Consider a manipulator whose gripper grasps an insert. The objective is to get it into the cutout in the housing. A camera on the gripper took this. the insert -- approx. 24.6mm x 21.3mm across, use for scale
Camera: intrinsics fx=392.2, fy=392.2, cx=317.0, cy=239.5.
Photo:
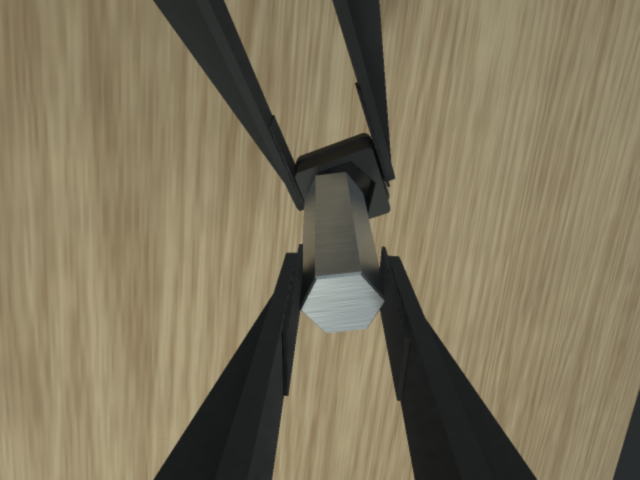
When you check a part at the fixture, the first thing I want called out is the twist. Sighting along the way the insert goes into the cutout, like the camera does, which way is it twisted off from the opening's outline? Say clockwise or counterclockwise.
clockwise
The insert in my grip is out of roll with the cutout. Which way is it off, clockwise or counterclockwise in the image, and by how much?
Clockwise, by 13°.
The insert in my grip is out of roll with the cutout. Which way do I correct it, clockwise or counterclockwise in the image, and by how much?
Counterclockwise, by 13°.
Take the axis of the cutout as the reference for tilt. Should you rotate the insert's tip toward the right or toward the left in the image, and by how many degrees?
Toward the right, 2°
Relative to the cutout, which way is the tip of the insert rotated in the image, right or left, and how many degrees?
Left, 2 degrees
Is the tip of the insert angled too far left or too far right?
Too far left
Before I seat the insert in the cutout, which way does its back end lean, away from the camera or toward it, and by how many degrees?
Away from the camera, by 7 degrees.
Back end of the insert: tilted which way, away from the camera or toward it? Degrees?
Away from the camera, 7°
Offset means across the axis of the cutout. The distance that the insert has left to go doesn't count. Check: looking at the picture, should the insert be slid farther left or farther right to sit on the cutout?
Farther right
